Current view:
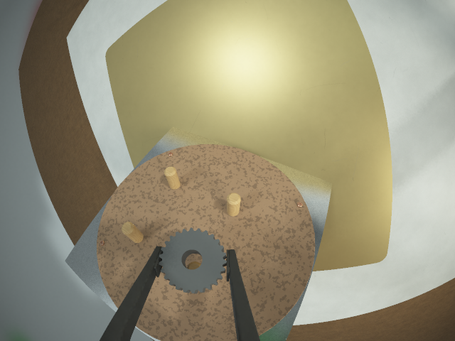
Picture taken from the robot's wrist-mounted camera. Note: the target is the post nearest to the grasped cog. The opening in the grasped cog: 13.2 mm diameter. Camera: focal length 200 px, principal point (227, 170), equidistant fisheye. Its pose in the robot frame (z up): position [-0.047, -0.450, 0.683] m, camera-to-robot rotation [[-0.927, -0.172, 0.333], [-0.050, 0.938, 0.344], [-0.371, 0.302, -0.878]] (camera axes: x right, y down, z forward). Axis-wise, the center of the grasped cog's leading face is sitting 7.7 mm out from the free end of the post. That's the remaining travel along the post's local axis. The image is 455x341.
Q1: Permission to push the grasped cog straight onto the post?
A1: No. Move the grasped cog 1.2 mm left and 3.0 mm down in the image. Then slide it straight on.
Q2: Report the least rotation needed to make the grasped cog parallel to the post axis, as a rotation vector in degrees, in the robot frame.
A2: [2, 0, 0]
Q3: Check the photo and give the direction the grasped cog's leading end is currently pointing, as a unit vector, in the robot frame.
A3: [0.16, 0.83, -0.54]
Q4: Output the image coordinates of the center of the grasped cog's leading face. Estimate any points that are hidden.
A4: (194, 262)
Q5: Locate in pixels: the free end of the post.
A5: (194, 268)
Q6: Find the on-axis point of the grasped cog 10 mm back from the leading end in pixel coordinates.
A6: (192, 260)
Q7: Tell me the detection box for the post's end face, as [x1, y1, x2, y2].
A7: [188, 263, 200, 274]
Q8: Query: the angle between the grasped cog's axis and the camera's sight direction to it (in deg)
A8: 13°
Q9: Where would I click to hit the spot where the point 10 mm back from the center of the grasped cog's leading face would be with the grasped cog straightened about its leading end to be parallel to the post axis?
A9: (192, 259)
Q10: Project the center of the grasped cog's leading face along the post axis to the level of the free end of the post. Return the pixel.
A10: (196, 264)
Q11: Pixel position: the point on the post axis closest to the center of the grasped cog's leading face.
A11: (192, 266)
